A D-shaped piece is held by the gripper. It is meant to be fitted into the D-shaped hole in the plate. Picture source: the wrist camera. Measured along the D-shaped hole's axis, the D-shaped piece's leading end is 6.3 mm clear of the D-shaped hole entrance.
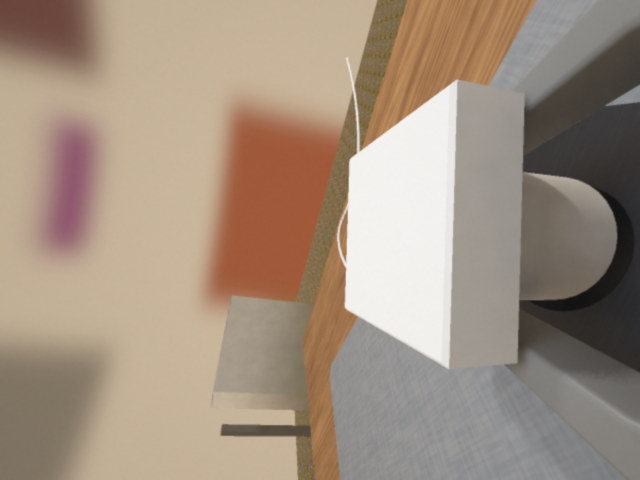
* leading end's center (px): (544, 238)
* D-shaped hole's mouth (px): (557, 247)
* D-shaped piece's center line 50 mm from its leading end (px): (415, 231)
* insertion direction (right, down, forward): [0.96, 0.15, 0.22]
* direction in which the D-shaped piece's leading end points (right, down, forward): [0.96, 0.03, 0.27]
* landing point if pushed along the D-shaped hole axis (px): (559, 241)
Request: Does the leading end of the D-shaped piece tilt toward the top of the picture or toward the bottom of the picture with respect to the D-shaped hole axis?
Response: up
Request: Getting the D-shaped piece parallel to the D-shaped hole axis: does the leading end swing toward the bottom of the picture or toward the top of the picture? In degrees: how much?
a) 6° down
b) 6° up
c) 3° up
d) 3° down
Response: a
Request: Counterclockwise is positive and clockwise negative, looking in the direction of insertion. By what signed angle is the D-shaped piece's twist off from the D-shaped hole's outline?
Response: +18°
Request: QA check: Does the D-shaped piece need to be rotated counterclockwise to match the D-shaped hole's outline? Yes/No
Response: No
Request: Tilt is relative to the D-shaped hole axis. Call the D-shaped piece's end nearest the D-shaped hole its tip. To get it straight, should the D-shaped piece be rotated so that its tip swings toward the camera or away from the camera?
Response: Toward the camera
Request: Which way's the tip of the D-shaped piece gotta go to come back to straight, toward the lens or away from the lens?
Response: Toward
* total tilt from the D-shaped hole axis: 7°
